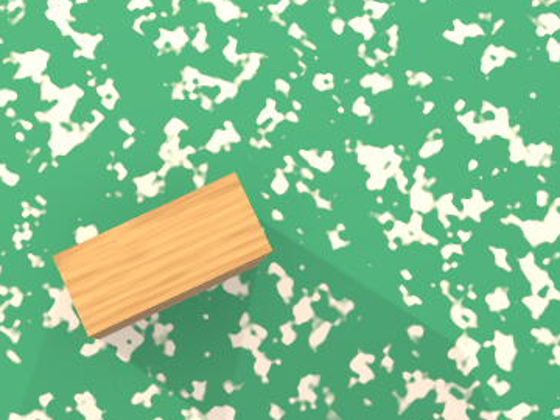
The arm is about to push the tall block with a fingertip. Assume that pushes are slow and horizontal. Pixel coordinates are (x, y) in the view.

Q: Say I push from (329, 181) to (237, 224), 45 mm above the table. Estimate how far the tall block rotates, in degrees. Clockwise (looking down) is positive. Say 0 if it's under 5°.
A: 0

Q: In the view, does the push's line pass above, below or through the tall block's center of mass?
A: Through it

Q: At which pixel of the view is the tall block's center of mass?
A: (162, 261)

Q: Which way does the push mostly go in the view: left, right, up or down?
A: left
